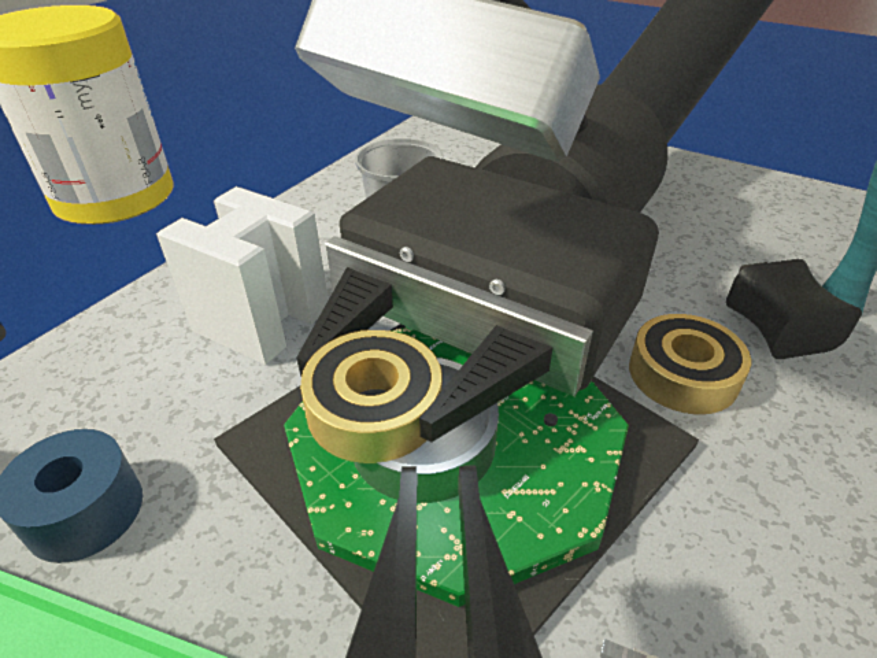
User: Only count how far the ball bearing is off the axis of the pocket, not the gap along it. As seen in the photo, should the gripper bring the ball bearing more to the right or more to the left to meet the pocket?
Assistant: It should bring it more to the right.

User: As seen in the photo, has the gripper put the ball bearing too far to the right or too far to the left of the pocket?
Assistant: It has put it too far to the left.

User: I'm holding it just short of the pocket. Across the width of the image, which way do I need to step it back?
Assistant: To the right.

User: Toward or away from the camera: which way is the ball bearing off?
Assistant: Away from the camera

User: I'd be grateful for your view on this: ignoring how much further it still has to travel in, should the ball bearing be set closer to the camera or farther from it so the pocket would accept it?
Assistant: closer
